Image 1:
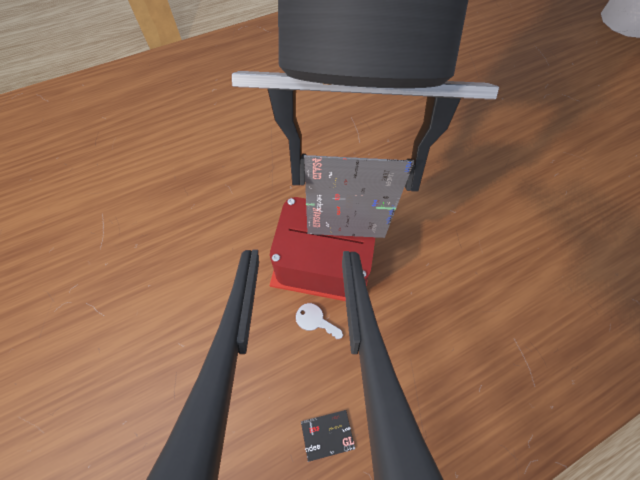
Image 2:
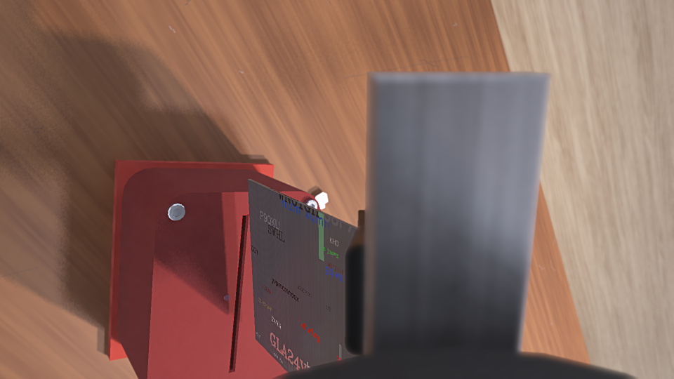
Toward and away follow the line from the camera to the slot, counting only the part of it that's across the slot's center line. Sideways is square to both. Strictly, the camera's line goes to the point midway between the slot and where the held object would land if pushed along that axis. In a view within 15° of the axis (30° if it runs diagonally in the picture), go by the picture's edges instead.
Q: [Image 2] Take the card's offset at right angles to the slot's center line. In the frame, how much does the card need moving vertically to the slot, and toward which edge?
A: 11 mm, toward the bottom edge
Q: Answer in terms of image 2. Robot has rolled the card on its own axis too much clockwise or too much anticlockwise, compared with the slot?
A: anticlockwise
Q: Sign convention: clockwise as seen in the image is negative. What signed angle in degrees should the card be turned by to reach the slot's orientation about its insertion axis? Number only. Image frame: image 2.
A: -8
